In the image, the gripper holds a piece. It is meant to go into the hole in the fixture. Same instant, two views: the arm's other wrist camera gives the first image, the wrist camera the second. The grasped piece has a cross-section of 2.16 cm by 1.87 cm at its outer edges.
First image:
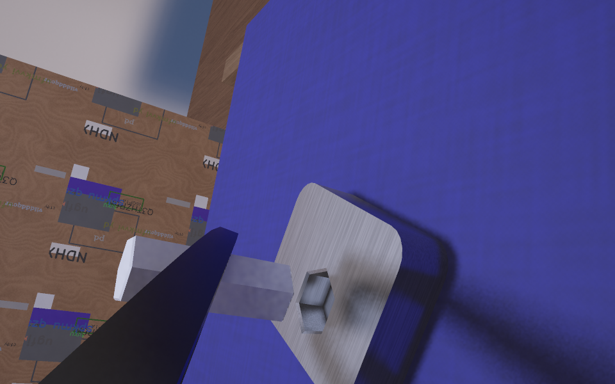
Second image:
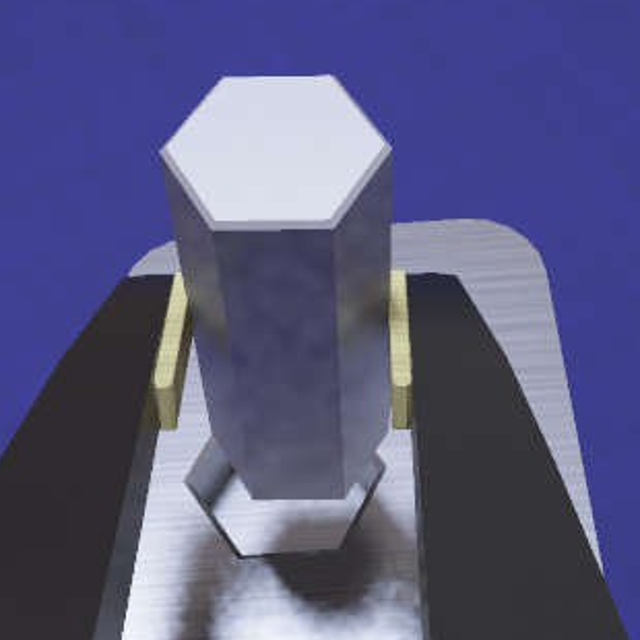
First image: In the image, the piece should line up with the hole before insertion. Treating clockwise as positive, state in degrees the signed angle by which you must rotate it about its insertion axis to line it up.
-4°
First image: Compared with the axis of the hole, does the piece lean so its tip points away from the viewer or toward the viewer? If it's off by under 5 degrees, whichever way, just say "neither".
neither
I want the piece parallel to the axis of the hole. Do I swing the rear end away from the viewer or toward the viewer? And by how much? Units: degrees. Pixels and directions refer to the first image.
toward, 1 degree
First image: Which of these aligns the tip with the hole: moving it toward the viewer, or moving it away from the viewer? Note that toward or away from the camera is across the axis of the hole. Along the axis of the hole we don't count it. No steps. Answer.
away
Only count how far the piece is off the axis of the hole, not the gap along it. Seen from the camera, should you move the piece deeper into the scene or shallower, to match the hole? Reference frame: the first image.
Deeper
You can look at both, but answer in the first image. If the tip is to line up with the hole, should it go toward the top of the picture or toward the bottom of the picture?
down
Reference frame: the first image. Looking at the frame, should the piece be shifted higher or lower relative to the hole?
Lower
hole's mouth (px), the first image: x=313, y=301
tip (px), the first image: x=280, y=293
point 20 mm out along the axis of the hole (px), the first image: x=266, y=293
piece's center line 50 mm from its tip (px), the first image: x=131, y=269
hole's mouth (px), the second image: x=285, y=474
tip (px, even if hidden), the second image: x=300, y=433
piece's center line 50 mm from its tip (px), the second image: x=276, y=162
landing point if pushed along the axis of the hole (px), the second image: x=305, y=496
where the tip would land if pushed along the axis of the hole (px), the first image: x=320, y=299
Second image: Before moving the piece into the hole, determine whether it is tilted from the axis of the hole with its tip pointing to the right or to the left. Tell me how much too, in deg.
0 degrees
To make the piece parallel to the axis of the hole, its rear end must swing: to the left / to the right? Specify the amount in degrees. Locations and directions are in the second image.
0 degrees
